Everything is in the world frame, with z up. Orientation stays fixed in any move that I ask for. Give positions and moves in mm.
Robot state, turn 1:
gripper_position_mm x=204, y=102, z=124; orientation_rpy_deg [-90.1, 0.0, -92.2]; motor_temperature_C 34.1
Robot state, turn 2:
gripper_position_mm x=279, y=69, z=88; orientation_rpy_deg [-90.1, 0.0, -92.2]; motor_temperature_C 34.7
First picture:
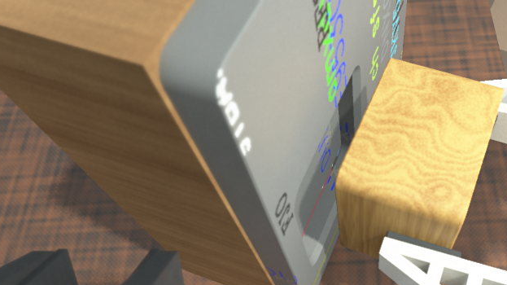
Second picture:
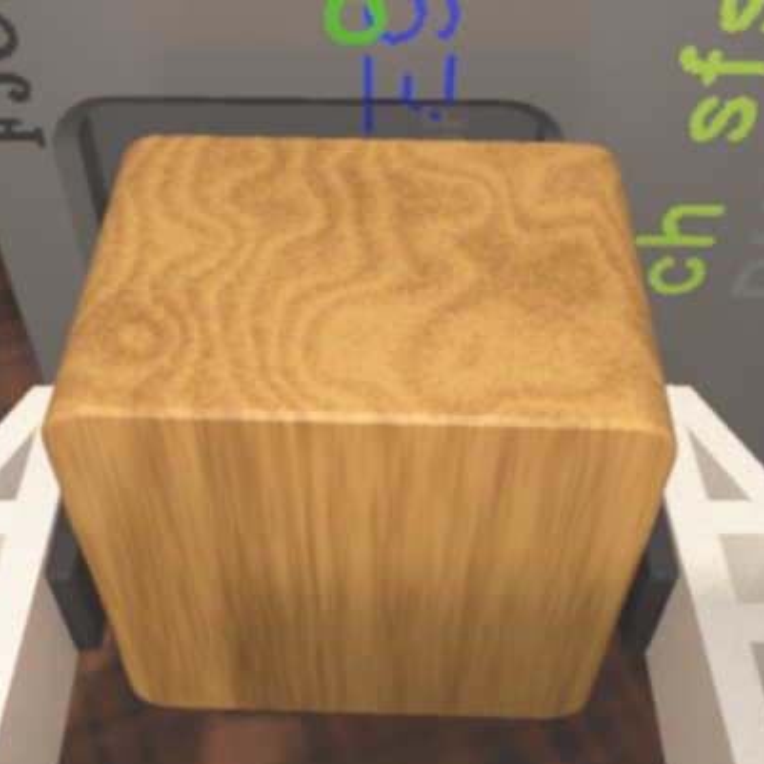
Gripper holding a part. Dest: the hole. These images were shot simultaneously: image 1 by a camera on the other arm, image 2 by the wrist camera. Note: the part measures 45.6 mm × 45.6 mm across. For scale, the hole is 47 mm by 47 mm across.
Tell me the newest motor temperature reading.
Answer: 34.7 C

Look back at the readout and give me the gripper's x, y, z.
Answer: x=279, y=69, z=88
